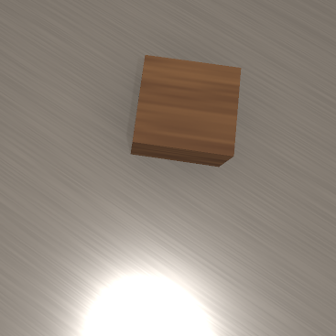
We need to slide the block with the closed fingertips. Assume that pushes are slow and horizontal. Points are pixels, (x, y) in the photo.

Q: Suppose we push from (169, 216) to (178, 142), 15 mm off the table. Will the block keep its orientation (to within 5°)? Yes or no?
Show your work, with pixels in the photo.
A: In the photo, it goes mostly up.
The center of mass is at (183, 112).
The push's line passes through the center of mass.
Pushing up, through the center of mass, slides it with almost no turn.
Answer: Yes
